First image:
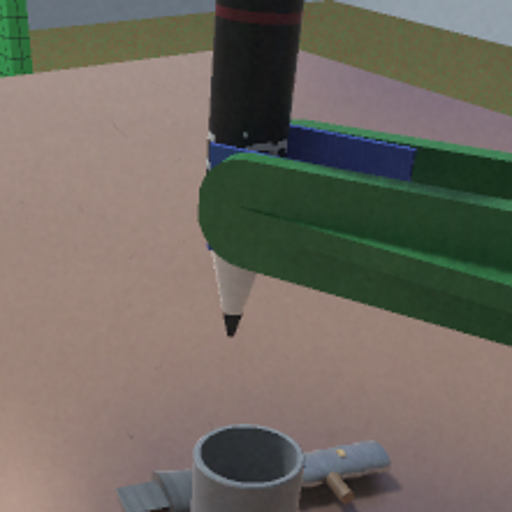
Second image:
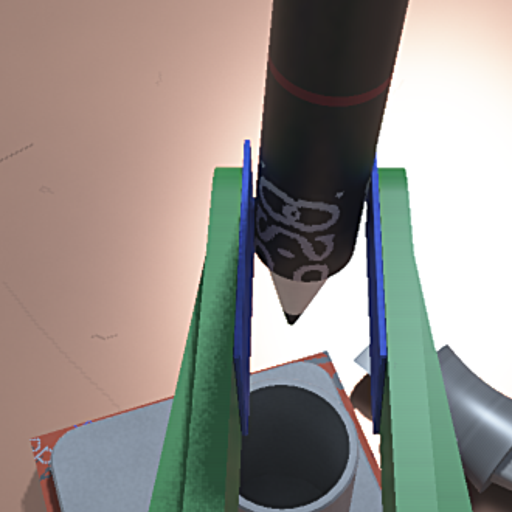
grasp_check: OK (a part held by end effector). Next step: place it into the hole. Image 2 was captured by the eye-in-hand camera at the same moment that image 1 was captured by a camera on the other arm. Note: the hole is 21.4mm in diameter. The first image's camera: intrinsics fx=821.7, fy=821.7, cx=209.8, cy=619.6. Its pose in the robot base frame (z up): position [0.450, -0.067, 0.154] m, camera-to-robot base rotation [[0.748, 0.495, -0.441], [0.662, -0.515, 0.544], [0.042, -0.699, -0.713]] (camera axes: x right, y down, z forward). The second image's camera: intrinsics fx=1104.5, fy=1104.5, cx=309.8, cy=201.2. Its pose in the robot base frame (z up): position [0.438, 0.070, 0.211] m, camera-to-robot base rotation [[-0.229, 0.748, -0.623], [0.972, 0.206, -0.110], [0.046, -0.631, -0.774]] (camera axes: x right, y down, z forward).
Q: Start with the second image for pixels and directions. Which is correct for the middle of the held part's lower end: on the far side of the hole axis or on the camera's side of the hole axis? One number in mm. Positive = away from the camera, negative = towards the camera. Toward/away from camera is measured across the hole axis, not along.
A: 6.5
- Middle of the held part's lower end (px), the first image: [230, 335]
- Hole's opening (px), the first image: [249, 454]
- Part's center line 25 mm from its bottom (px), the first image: [242, 199]
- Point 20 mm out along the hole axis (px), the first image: [256, 369]
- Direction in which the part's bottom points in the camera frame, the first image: [-0.07, 0.73, 0.68]
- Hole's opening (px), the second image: [282, 444]
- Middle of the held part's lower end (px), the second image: [291, 321]
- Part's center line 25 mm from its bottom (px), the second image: [307, 213]
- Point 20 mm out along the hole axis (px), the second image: [285, 380]
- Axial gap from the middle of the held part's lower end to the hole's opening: 25.3 mm
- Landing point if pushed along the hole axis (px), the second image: [286, 407]
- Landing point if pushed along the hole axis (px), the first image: [223, 443]
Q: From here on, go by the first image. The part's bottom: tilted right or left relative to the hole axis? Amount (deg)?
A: 1 deg left
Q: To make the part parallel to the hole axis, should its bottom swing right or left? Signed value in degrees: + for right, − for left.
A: 1
